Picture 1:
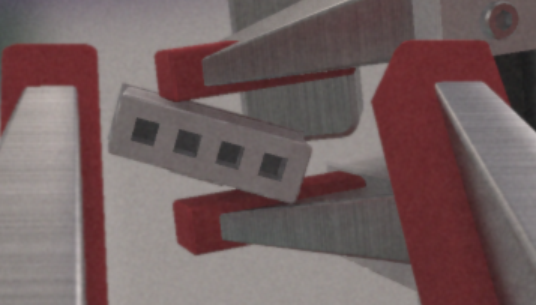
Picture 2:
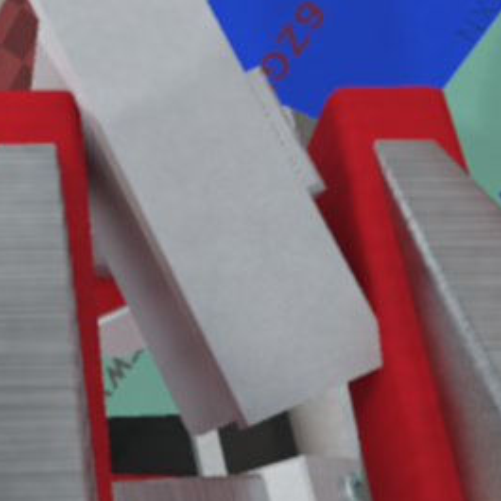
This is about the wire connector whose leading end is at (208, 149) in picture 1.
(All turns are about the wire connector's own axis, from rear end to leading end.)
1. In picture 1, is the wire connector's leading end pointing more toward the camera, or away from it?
toward

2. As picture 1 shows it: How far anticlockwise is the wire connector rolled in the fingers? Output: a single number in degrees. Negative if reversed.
-23

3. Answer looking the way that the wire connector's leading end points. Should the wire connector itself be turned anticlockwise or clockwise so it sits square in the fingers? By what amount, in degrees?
clockwise, 23°

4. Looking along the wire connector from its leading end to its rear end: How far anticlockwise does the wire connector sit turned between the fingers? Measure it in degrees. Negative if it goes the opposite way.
-23

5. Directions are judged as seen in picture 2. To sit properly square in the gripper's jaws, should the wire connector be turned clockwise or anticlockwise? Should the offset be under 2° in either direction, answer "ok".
clockwise
